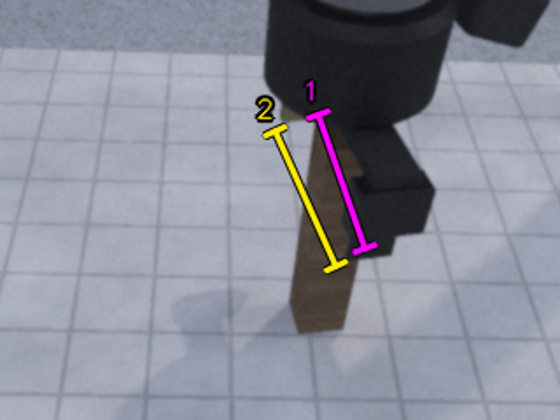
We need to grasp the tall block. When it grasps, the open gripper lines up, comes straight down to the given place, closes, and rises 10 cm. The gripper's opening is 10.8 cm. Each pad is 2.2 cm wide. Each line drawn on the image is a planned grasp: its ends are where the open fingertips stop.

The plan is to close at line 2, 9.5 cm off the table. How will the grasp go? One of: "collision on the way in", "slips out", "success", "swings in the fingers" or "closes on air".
success
